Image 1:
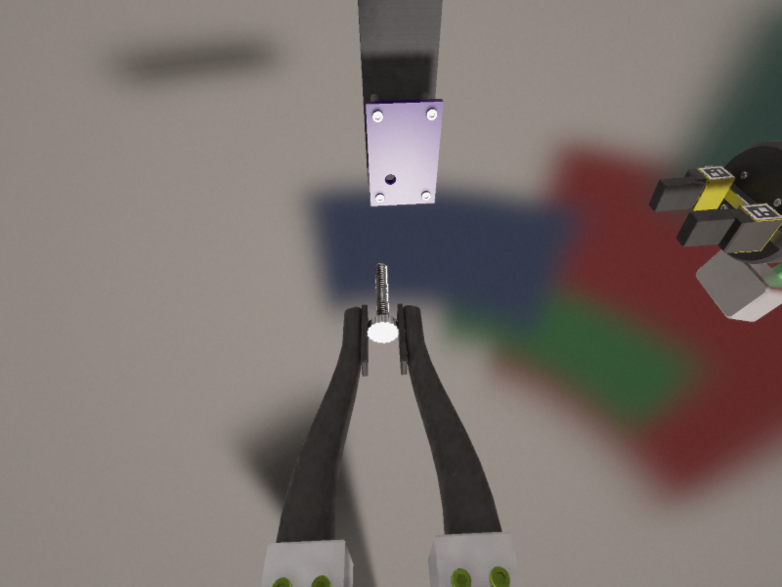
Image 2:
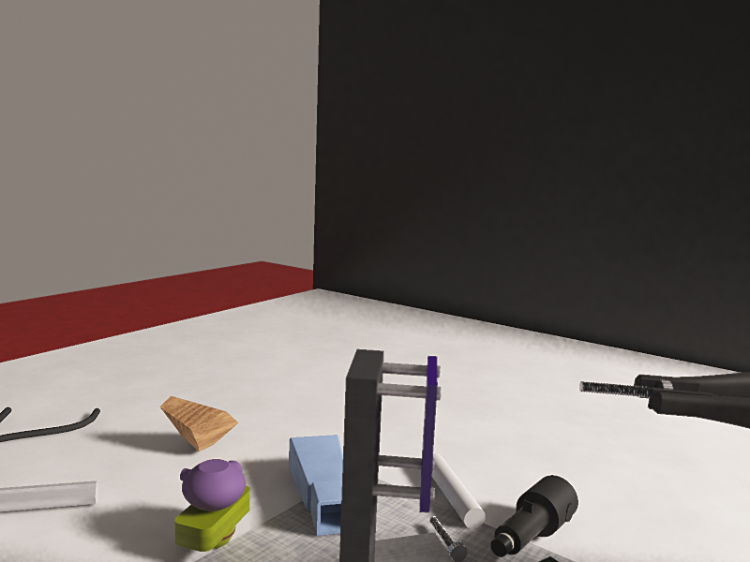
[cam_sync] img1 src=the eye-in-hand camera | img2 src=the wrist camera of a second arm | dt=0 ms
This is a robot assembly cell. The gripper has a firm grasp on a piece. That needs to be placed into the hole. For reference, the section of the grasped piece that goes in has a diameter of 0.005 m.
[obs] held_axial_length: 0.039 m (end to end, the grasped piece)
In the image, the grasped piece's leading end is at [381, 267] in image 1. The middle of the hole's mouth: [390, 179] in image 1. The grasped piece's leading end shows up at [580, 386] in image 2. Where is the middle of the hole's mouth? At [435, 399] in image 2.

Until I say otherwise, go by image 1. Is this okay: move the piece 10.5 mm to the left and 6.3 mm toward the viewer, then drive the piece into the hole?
No. That move goes the wrong way. Tilt the piece's back end 2° to the right and 2° away from the viewer, pivoting on its tip. Shift the piece 10.5 mm to the right and 6.3 mm toward the viewer. Then guide it straight in.
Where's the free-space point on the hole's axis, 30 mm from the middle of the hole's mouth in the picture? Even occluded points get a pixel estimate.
[395, 209]
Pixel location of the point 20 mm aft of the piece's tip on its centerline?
[382, 298]
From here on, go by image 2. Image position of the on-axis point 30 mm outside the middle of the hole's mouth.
[503, 404]
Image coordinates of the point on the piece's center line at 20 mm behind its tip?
[625, 390]
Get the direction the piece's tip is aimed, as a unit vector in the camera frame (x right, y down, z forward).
[-1.00, -0.08, 0.03]
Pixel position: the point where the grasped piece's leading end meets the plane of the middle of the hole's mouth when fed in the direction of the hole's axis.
[435, 376]
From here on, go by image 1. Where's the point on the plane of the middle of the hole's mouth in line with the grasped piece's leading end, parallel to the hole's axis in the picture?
[373, 192]
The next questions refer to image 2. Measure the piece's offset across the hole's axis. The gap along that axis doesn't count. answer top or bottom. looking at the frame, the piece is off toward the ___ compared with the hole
top
